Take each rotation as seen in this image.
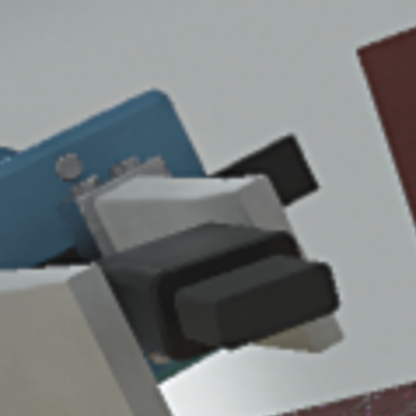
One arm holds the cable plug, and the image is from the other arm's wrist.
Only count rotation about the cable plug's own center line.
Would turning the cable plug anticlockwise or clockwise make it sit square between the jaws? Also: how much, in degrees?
Anticlockwise, 9°
